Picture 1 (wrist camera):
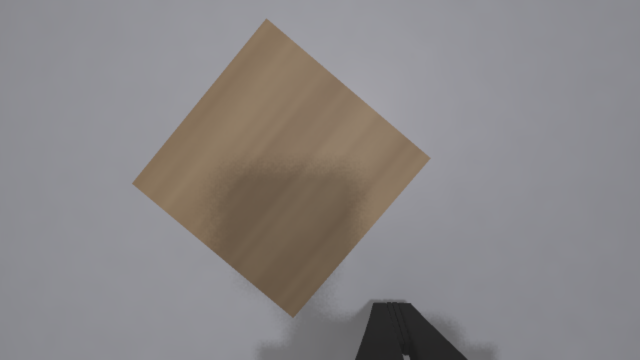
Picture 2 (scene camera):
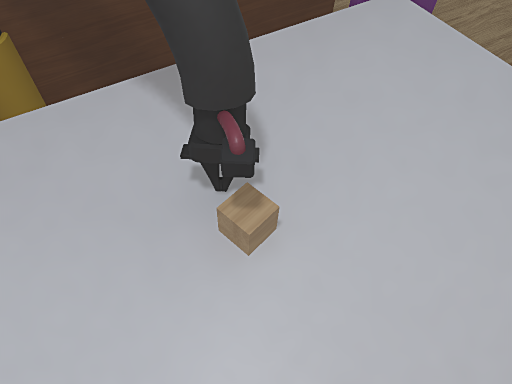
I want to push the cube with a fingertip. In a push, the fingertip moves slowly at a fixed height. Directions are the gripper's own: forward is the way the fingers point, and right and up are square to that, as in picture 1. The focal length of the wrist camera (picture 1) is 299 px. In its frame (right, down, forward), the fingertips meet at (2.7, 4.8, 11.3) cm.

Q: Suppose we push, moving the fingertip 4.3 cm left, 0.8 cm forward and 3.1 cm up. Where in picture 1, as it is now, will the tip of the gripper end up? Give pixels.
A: (278, 224)

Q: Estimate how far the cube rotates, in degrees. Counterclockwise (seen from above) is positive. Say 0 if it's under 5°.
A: -29

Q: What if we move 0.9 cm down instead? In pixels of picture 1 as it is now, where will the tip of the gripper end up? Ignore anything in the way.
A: (389, 327)

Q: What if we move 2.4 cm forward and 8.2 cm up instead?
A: (392, 79)

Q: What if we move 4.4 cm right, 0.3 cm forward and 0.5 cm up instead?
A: (506, 291)

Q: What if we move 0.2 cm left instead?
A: (386, 307)
